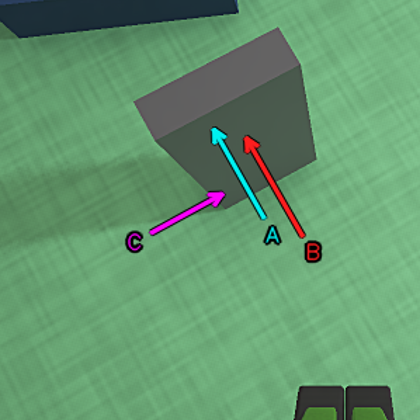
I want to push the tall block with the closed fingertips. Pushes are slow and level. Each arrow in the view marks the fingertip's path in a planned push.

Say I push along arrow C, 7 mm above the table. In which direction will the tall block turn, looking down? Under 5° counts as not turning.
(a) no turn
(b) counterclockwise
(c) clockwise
a
